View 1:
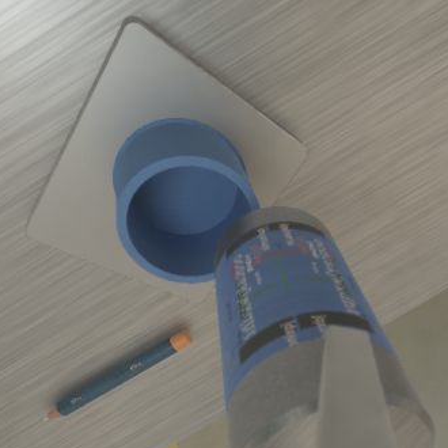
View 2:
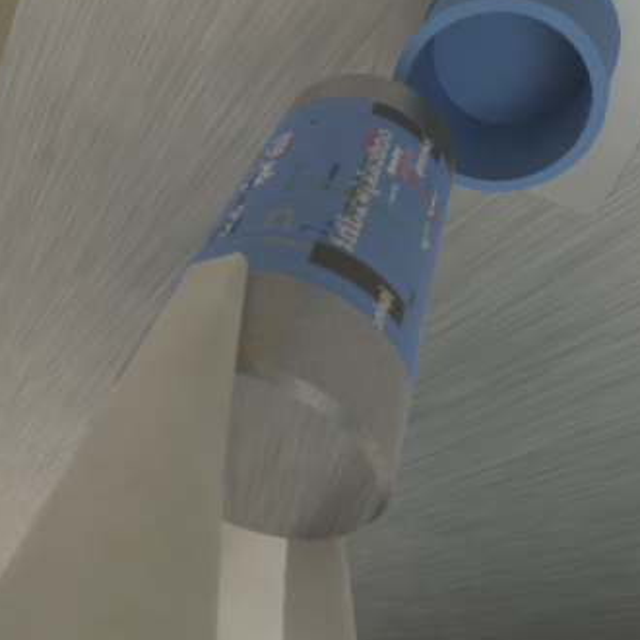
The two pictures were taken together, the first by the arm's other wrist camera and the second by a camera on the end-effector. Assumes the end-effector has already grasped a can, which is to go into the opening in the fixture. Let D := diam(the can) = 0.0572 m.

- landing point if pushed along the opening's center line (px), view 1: x=261, y=229
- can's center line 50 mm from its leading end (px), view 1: x=295, y=327
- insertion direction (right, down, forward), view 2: [0.41, -0.58, 0.71]
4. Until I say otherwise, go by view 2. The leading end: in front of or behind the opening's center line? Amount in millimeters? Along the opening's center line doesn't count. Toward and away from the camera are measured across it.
behind, 19.4 mm
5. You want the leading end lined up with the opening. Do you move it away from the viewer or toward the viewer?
toward
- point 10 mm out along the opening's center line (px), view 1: x=195, y=235
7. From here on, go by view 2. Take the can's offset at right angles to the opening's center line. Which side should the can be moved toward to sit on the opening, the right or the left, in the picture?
right
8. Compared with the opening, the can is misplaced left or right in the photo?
Left
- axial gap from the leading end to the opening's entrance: 31.6 mm
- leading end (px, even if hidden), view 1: x=276, y=262
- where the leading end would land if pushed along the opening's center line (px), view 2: x=391, y=113
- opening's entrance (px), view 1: x=192, y=225
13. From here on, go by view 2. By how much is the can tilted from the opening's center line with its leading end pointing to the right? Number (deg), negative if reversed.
-6
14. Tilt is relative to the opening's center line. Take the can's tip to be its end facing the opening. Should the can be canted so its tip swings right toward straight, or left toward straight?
Right
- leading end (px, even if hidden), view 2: x=364, y=155
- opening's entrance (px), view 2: x=492, y=102
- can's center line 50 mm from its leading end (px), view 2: x=325, y=251
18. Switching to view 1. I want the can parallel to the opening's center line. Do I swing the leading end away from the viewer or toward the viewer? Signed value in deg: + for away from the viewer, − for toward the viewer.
-5
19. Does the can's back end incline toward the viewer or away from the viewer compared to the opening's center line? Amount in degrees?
toward, 5°
